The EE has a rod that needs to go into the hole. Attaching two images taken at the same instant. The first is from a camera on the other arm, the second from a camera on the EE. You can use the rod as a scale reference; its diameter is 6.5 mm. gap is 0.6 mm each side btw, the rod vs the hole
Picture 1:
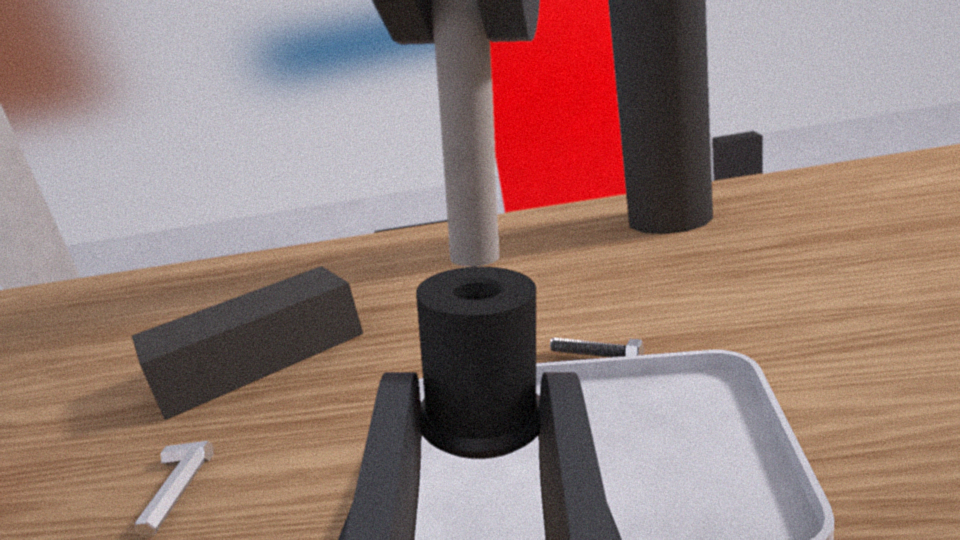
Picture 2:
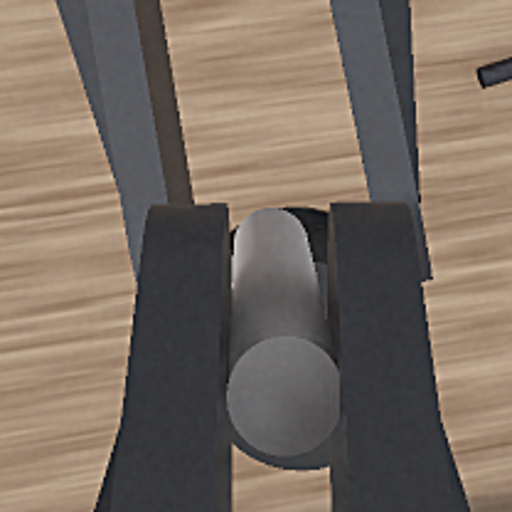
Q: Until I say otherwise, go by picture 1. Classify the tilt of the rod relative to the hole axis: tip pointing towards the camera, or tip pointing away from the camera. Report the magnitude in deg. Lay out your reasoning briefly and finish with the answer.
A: If it were straight, the rod would be seen about 69° from end-on
It's seen about 70° from end-on
Its rear end leans 70 - 69 = 1° away from the camera, so its tip points towards the camera
So: Towards, 1°
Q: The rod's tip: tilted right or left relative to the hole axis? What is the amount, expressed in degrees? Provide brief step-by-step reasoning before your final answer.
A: Tip at x=474, y=257
20 mm back along its center line: x=465, y=102
If it were straight, that would be at x=468, y=102
The difference has a component of 2.6 px left
At about 8.3 px/mm, that's 2.6 / 8.3 = 0.3 mm
Its rear end leans asin(0.3 / 20) = 1° that way, so its tip points right
So: Right, 1°
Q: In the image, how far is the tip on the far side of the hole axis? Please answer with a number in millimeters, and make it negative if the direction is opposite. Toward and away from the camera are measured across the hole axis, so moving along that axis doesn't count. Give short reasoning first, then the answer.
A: Picture 1: tip at x=474, y=257, hole at x=476, y=288
Picture 2: tip at x=270, y=245, hole at x=301, y=365
Let g be the gap along the axis, d the offset away from picture 1's camera, and s the offset to the right in picture 1
s ≈ 0.0 mm
In picture 1 it looks 4.1 mm out along the axis: 0.92 g + 0.4 d = 4.1
In picture 2 it looks -10.1 mm out along the axis: 0.24 g + 0.96 d + 0.13 s = -10.1
Solving: g = 10.1 mm, d = -13.1 mm
So: -13.1
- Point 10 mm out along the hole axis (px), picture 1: x=473, y=228
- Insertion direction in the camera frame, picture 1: [0.03, 0.93, 0.37]
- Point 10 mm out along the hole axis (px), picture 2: x=303, y=394
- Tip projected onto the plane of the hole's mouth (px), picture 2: x=270, y=226
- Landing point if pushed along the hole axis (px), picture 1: x=477, y=325
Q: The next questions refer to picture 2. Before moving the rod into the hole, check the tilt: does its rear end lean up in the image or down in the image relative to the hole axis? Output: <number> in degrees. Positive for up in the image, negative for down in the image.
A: 0
